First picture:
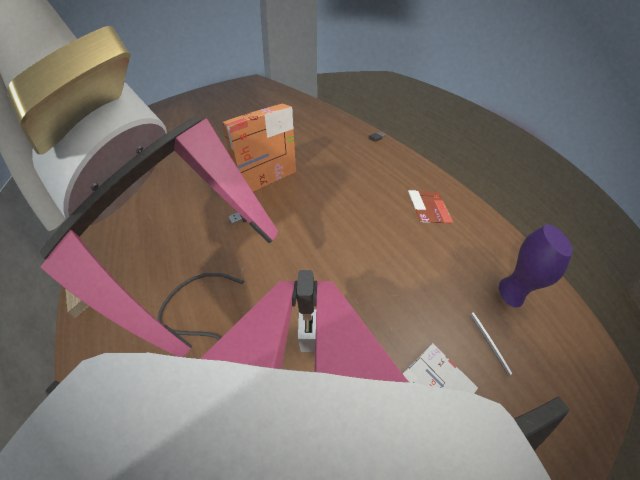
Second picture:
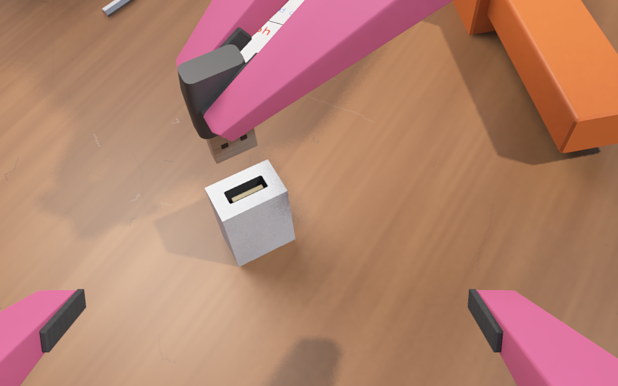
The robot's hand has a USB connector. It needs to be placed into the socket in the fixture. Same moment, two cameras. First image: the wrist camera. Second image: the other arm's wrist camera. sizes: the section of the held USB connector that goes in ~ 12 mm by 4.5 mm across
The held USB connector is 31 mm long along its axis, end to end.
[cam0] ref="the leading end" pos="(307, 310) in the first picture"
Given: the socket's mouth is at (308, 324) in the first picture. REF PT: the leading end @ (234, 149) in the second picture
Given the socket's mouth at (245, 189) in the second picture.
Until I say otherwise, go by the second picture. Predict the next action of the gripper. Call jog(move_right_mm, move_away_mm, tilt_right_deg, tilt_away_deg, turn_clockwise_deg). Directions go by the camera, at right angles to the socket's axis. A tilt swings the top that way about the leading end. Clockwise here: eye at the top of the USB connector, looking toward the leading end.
jog(0.1, 0.0, 0, 0, 0)

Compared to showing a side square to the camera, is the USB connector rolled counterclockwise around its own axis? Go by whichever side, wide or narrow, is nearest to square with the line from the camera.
yes
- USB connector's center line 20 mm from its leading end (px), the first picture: (306, 293)
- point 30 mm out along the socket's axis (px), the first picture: (306, 302)
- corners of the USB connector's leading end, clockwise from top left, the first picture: (303, 301), (311, 301), (311, 320), (303, 320)
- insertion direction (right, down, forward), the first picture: [0.00, 0.67, 0.74]
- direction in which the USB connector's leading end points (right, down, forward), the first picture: [-0.01, 0.67, 0.74]
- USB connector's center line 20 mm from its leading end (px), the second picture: (220, 97)
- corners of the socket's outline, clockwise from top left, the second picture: (223, 192), (261, 174), (268, 186), (229, 204)
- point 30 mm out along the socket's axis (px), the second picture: (227, 122)
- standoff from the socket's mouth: 19.2 mm
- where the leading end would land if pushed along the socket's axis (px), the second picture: (245, 189)
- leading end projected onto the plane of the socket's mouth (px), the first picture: (308, 323)

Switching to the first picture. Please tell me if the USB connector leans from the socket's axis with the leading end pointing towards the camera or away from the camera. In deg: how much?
0 degrees
